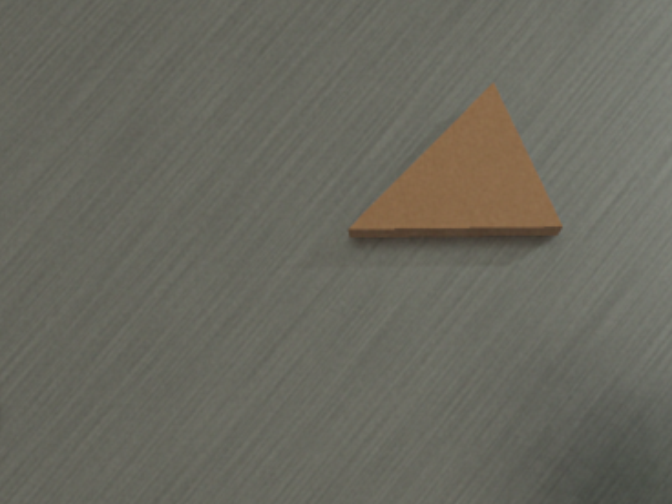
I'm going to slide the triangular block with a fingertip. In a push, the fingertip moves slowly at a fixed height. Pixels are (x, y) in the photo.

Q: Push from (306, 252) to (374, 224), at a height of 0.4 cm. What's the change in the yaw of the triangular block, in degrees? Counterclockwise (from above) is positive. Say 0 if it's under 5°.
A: 0

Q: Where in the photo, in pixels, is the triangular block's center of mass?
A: (467, 183)

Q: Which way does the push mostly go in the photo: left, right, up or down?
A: right
